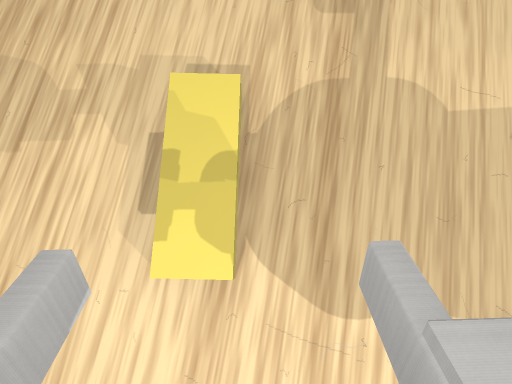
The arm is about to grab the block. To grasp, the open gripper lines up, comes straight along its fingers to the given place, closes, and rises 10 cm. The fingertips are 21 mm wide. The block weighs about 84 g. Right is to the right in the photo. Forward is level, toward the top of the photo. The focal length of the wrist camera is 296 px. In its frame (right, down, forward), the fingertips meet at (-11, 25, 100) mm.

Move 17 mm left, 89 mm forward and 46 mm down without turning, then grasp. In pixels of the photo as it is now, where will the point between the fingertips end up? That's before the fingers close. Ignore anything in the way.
(205, 100)

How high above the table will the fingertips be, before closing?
21 mm

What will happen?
It's held firmly, and lifts cleanly.

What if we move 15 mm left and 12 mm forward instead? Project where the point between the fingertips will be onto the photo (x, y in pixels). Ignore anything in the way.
(180, 231)

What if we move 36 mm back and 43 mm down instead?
(231, 347)

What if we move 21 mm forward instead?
(225, 205)
